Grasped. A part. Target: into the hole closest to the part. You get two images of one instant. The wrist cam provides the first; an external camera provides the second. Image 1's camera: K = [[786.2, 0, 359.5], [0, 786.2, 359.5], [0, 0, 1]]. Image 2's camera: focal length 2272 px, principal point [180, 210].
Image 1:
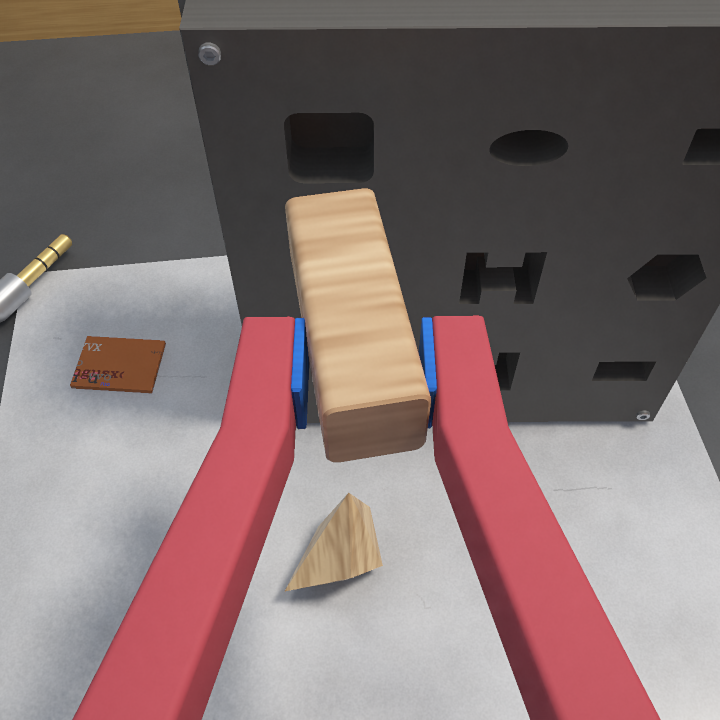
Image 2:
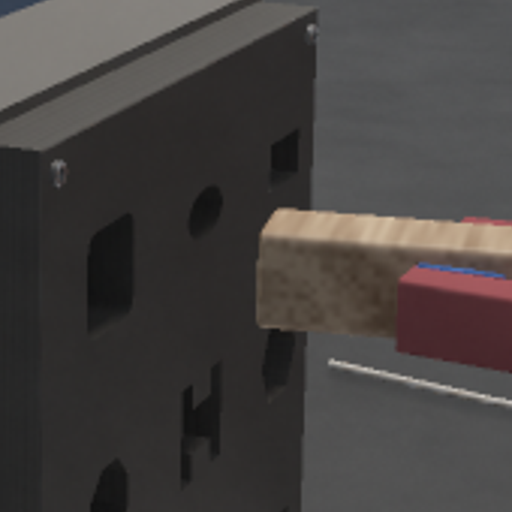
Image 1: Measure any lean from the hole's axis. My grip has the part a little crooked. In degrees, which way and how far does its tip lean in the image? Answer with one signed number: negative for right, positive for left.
10°

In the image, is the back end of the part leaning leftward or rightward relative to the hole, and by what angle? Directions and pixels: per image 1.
Rightward, 10°

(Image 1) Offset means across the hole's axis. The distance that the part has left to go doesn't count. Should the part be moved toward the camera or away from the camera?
away from the camera

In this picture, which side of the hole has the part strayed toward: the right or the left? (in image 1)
It has strayed toward the right.

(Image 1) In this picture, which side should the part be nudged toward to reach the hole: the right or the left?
It should be nudged toward the left.

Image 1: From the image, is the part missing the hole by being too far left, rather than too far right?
No
